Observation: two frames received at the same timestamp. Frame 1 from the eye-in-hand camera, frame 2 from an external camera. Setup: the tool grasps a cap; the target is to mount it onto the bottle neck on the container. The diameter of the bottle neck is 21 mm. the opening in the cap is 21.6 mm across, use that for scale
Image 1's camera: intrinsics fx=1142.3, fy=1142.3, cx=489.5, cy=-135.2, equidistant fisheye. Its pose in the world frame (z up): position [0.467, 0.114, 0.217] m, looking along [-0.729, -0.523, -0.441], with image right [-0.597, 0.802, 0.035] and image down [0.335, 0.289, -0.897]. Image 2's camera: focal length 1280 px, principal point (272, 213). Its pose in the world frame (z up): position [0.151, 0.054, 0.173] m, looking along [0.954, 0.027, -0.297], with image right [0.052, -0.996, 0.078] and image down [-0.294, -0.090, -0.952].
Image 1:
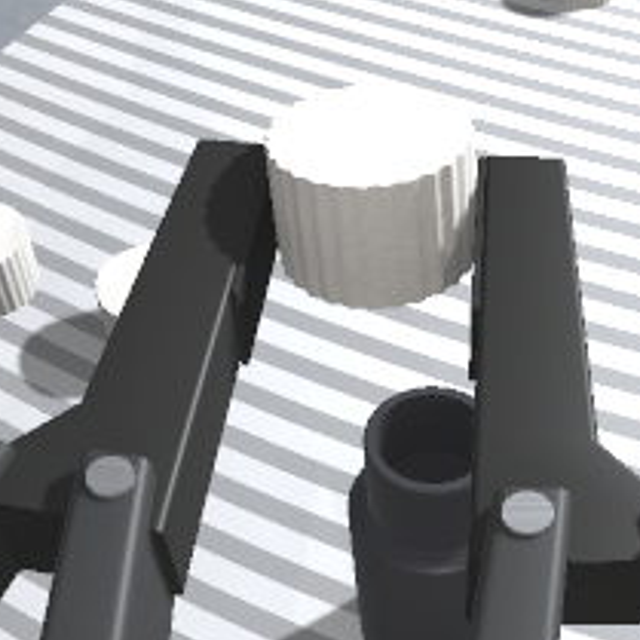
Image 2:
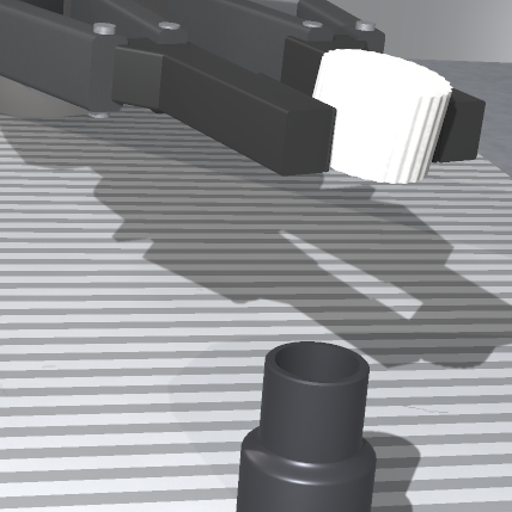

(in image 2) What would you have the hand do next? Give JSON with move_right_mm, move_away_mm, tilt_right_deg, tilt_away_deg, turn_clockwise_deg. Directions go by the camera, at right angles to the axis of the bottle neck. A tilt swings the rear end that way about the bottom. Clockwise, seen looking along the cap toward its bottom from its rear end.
{"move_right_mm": -5.2, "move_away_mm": -4.4, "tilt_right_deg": -9, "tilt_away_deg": 5, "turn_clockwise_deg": 0}

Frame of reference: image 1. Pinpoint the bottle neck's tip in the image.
(432, 437)

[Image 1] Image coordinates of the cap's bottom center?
(379, 248)

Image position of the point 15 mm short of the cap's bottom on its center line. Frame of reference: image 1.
(370, 148)

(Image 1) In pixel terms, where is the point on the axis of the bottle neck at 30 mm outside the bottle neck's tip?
(433, 310)

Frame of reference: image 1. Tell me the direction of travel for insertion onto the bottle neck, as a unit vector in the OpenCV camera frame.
[-0.04, 0.90, 0.44]

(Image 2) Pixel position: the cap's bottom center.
(364, 156)

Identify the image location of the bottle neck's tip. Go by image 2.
(317, 361)

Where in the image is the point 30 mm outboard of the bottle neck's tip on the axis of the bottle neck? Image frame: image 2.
(331, 218)

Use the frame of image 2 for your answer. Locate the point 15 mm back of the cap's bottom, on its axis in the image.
(384, 83)

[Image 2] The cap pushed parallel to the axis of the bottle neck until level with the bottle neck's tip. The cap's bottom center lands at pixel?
(344, 355)

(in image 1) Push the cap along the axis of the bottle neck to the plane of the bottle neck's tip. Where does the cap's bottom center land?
(387, 437)
